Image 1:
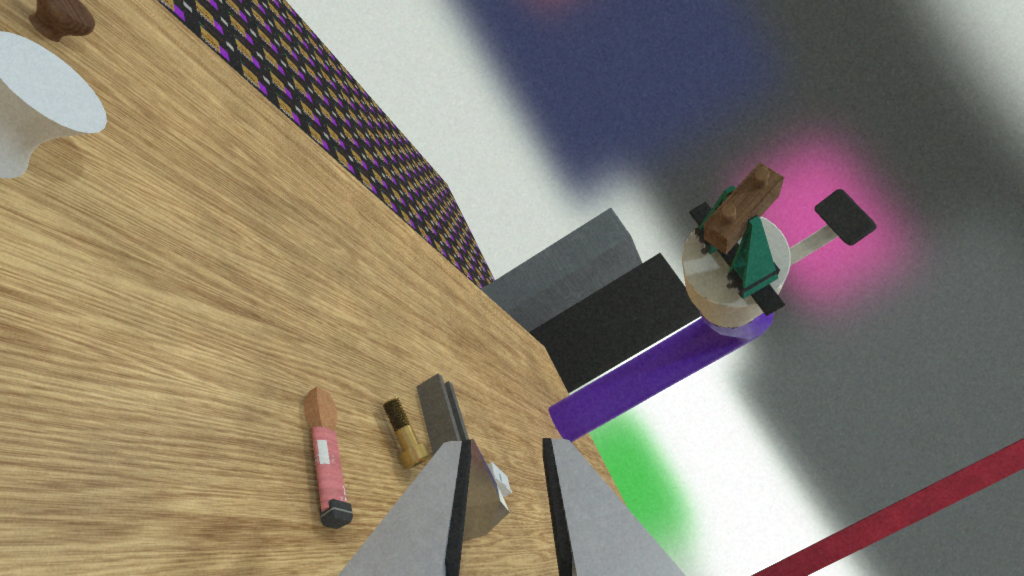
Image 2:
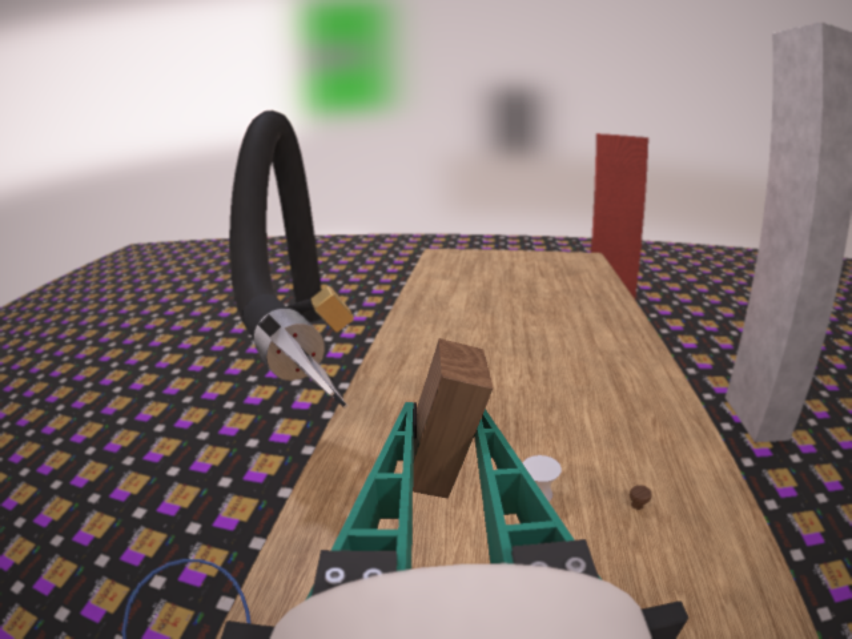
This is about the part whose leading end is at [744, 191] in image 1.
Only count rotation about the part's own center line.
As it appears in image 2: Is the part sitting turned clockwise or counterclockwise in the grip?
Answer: clockwise

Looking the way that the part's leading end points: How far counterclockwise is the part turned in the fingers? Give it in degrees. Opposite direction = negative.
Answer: -17
